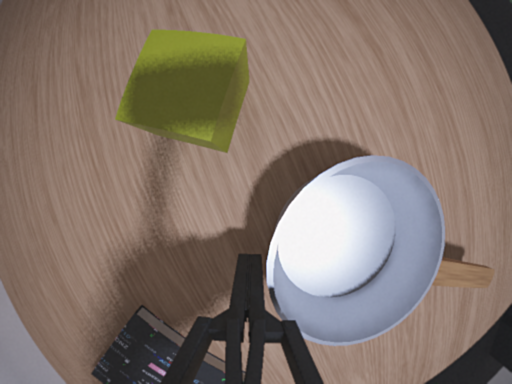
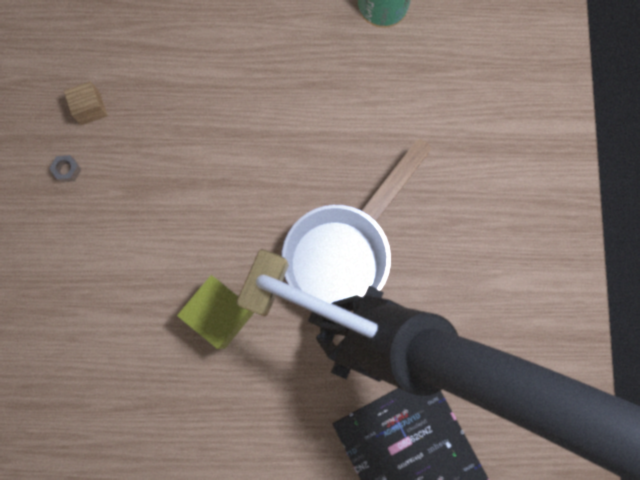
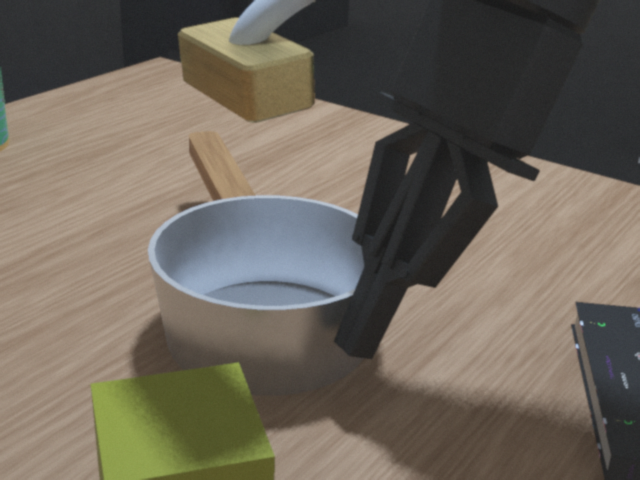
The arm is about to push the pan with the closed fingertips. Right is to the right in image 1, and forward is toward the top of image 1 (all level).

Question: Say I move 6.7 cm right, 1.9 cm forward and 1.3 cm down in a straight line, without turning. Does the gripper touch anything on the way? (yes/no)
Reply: yes
